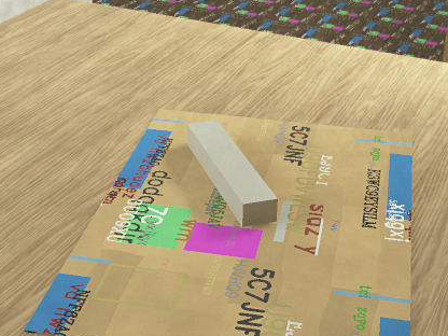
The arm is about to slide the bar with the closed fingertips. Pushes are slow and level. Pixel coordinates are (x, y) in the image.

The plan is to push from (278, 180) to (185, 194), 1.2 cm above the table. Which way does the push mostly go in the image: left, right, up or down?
left

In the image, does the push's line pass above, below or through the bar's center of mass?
Below it

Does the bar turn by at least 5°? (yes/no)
yes
